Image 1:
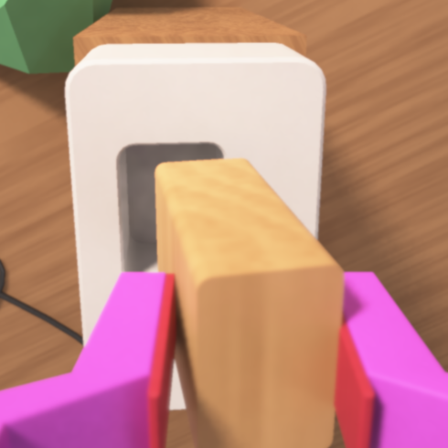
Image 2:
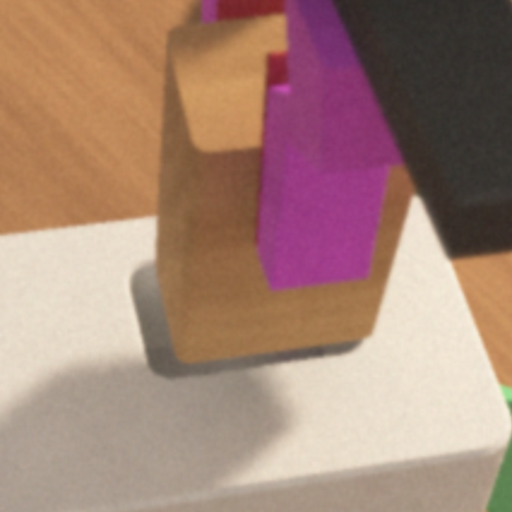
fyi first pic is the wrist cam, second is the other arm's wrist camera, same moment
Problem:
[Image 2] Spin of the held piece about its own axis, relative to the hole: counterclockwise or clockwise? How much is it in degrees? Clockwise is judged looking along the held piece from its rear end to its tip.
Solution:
0°

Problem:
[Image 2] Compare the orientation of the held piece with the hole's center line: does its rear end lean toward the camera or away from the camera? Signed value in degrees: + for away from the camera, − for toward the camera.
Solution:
-7

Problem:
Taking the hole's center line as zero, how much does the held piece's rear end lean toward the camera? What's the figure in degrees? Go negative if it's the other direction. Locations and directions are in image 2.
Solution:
7

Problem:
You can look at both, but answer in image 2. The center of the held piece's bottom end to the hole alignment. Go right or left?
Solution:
Left

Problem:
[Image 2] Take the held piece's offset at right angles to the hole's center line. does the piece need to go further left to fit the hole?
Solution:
yes

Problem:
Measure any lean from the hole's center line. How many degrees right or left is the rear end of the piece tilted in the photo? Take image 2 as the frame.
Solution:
2° right.

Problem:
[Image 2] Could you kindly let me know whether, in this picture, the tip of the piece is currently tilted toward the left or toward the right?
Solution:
The tip is tilted toward the left.

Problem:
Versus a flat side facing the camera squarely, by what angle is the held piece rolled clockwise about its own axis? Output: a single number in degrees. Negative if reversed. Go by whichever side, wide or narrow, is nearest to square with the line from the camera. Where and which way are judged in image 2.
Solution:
-21

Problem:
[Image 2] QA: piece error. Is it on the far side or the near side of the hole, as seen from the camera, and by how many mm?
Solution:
Near side, 5.1 mm

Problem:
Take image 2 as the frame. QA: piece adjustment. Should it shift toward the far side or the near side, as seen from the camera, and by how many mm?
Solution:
Far side, 5.1 mm

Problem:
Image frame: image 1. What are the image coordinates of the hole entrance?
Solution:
(173,216)

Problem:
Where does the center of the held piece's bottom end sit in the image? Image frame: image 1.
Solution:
(203,228)

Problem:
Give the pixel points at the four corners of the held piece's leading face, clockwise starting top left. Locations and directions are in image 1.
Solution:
(154,163), (250,157), (248,287), (158,297)

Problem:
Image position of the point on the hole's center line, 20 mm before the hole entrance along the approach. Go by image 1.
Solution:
(174,263)

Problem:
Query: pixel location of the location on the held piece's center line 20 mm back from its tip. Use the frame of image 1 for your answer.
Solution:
(227,281)

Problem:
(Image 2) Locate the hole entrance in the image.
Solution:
(243,307)

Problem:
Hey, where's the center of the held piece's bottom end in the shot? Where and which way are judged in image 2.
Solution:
(263,295)

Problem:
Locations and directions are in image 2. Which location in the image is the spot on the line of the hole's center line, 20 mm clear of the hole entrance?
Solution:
(252,204)

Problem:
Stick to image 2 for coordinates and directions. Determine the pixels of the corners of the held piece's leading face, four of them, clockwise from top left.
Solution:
(151,253), (345,229), (377,337), (177,365)

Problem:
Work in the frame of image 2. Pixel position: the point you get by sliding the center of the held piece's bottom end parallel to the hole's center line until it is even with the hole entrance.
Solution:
(259,336)

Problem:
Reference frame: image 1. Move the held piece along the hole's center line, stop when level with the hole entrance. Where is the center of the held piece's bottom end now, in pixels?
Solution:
(201,210)

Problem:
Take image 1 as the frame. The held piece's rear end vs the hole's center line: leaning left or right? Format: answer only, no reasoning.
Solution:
Right

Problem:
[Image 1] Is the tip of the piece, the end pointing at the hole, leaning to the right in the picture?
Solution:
No
